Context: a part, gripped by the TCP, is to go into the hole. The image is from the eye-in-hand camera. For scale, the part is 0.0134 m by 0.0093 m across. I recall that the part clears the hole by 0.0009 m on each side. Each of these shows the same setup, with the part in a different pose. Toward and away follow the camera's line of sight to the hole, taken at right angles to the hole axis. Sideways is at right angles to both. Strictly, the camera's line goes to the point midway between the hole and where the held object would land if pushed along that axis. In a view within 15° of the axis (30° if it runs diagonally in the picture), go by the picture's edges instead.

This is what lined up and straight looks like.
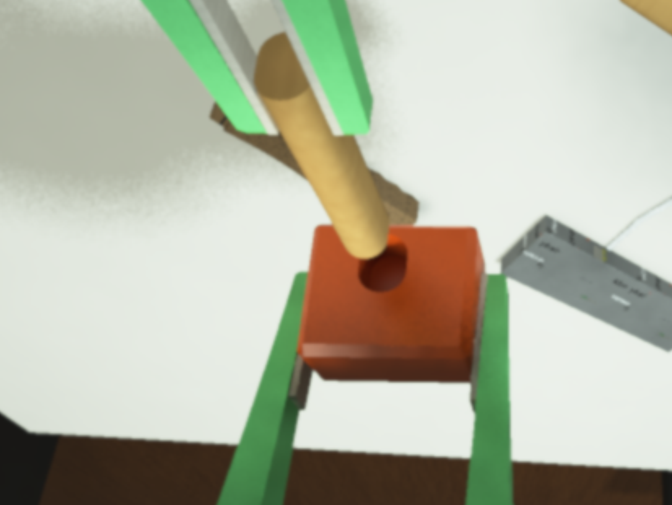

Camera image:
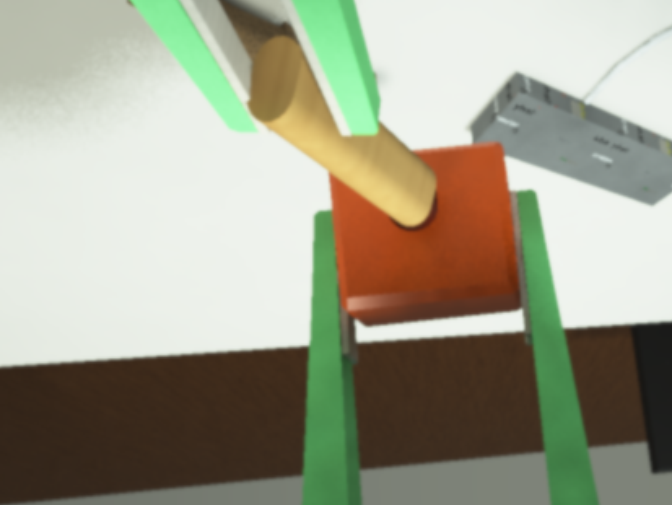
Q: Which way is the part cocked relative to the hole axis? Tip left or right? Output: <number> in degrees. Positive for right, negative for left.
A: 16.8
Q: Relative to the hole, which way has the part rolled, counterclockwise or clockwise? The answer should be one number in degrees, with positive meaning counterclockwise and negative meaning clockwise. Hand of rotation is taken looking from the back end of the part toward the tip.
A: -22.1
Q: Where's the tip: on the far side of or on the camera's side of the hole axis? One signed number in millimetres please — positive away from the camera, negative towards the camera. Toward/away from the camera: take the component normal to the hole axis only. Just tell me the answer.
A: -1.8
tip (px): (414, 194)
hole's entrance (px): (411, 197)
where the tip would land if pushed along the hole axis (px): (418, 202)

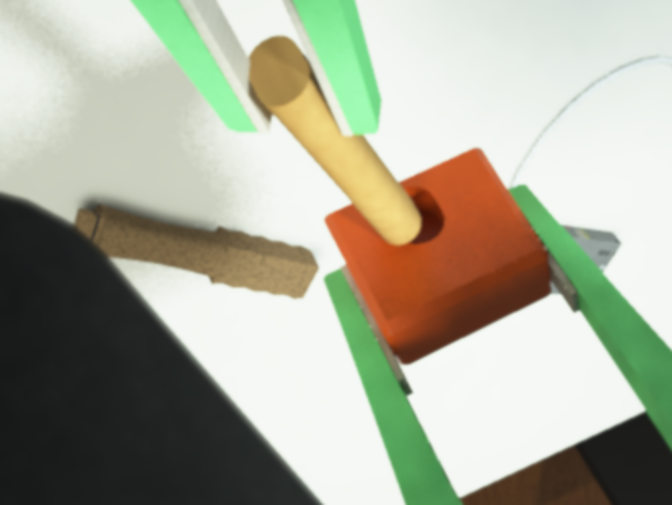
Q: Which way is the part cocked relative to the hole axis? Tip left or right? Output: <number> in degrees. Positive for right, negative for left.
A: 11.4
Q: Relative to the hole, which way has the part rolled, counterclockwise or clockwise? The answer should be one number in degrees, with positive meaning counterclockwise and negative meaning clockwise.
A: -1.0
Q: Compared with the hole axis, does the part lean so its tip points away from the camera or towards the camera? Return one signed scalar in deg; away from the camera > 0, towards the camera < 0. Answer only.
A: 2.2
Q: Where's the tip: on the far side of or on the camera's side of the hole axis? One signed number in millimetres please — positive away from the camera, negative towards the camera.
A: -0.4
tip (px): (396, 217)
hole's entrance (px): (414, 214)
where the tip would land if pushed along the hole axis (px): (398, 222)

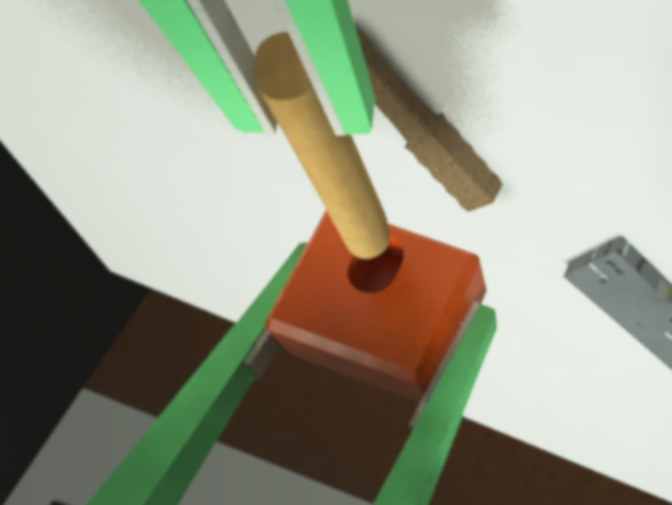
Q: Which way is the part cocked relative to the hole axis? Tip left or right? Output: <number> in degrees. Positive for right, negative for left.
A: 0.0
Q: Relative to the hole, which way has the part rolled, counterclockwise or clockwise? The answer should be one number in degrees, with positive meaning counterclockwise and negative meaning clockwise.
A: 30.7
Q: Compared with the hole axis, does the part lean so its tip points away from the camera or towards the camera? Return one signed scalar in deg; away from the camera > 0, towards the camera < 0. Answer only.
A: -1.8
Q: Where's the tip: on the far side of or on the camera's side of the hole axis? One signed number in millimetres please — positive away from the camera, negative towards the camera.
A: 1.2
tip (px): (367, 230)
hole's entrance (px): (375, 263)
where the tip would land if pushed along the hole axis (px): (379, 256)

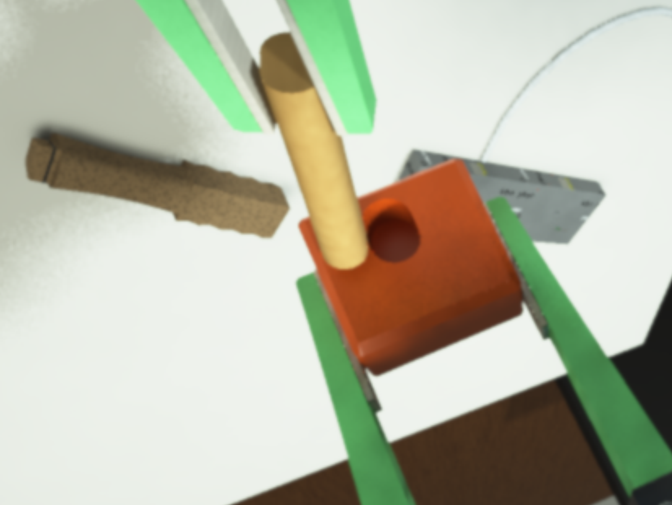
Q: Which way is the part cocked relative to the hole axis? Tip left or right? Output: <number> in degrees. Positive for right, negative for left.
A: -9.2
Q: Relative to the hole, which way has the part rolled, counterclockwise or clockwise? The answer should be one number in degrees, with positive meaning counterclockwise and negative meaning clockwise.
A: -15.9
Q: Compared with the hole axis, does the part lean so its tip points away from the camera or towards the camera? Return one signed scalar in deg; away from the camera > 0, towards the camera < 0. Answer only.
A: -8.4
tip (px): (344, 242)
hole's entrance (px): (391, 230)
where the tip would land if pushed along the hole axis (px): (346, 246)

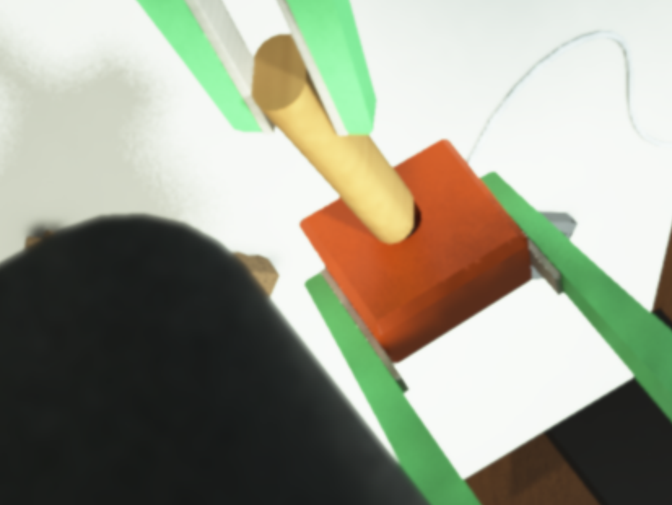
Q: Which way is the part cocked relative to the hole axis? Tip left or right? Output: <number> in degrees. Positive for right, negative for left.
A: 10.8
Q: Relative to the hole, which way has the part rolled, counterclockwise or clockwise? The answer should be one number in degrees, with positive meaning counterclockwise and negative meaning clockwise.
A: -34.7
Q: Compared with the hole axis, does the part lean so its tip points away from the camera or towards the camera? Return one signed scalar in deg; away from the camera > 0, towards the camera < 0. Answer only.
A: 2.5
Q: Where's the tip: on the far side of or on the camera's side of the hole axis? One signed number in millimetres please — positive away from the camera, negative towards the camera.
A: -1.7
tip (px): (392, 214)
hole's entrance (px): (391, 211)
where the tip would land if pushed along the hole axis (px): (394, 217)

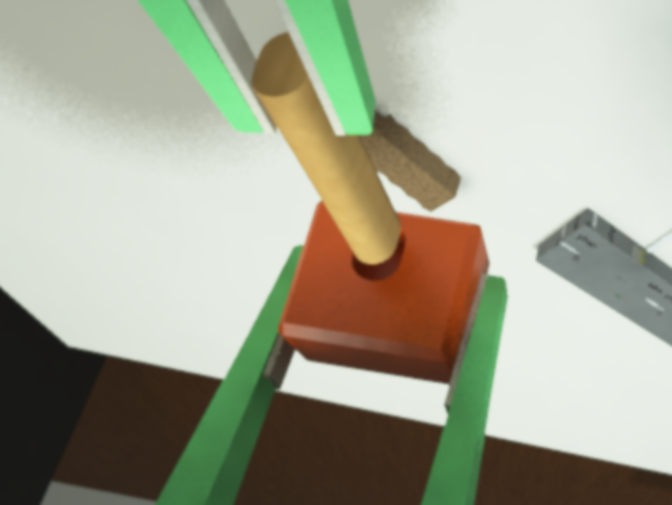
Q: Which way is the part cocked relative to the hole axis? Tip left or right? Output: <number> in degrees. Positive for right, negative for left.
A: 1.1
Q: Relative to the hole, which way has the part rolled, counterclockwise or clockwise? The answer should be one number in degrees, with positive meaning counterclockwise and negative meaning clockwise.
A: 0.5
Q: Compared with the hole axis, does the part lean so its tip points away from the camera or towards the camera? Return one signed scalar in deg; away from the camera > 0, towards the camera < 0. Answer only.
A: -5.5
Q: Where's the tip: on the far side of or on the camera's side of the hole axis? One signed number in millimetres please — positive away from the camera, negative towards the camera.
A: -1.7
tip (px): (377, 237)
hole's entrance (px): (378, 250)
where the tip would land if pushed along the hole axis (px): (386, 253)

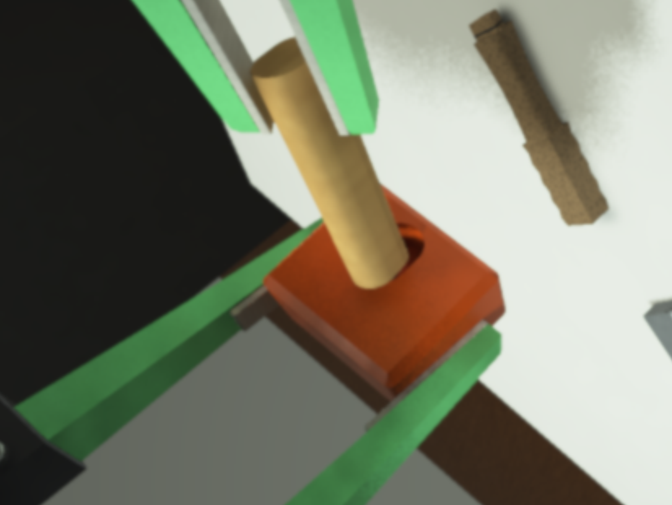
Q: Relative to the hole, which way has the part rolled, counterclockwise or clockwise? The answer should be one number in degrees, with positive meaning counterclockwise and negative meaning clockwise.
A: 13.8
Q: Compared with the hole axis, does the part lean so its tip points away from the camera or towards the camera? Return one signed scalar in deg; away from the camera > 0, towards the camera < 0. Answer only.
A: -18.4
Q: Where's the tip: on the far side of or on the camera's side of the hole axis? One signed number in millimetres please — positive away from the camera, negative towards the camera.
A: -3.8
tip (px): (380, 266)
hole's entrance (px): (391, 251)
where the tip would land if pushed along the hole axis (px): (383, 272)
